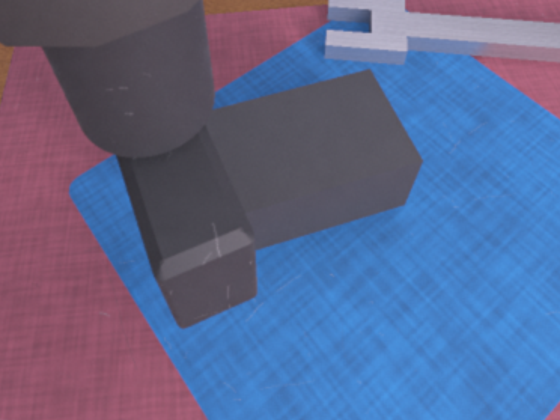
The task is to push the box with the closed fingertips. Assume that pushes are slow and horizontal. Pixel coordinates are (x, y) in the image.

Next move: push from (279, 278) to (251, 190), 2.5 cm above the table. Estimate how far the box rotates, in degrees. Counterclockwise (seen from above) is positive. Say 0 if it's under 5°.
-28
